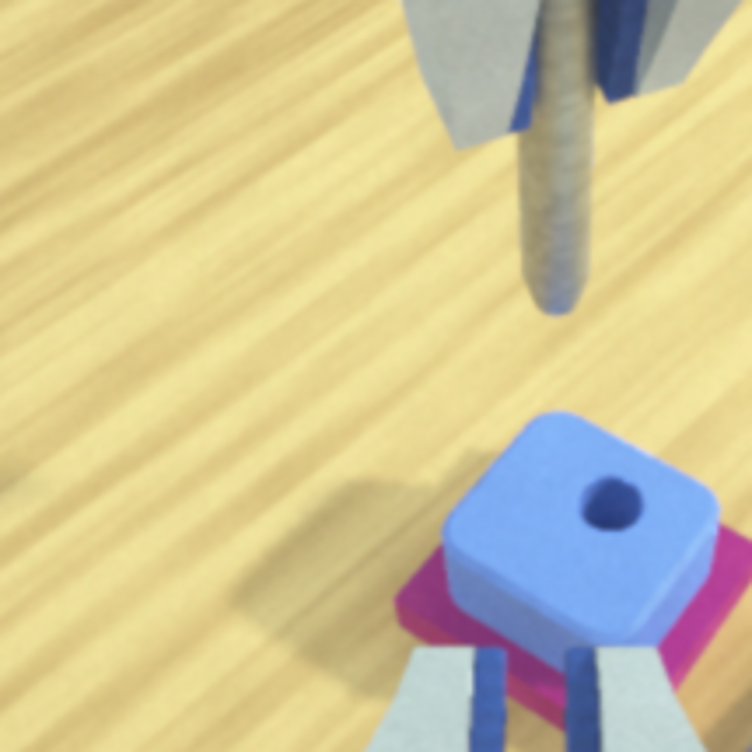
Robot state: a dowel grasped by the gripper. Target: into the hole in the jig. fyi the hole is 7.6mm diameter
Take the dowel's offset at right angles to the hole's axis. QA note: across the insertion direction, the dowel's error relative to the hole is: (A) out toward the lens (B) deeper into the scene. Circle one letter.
B

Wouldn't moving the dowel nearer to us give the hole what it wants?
Yes

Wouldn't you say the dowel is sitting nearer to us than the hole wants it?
No

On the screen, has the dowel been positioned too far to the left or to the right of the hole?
It has been positioned too far to the left.

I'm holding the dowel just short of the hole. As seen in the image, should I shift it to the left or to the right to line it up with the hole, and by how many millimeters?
To the right, 6.4 mm

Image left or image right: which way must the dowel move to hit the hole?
Image right
